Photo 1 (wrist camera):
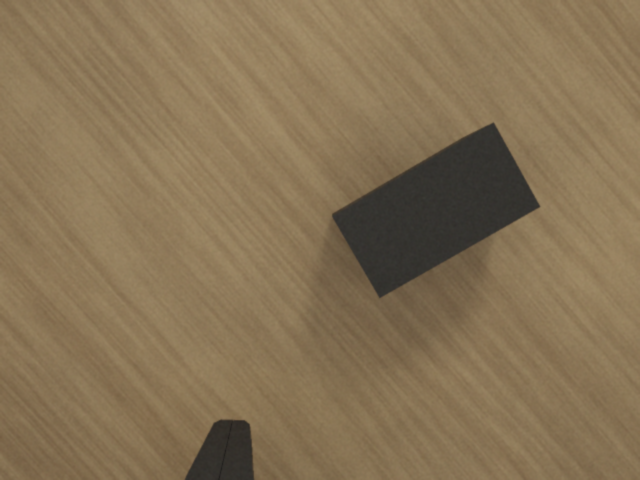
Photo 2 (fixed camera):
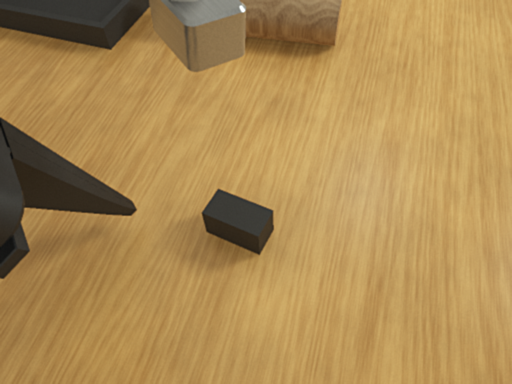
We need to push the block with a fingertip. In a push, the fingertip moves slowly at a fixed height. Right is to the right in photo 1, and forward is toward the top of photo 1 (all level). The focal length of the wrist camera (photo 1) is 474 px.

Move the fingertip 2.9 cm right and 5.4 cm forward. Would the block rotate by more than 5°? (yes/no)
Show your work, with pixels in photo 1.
The push goes from [234, 425] to [356, 202].
In photo 1, it goes mostly up.
The center of mass is at [424, 210].
The push's line passes left of the center of mass.
Pushing up, left of the center of mass, turns it clockwise.
Answer: yes

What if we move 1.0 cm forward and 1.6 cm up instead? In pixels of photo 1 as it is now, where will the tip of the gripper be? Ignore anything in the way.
[217, 413]
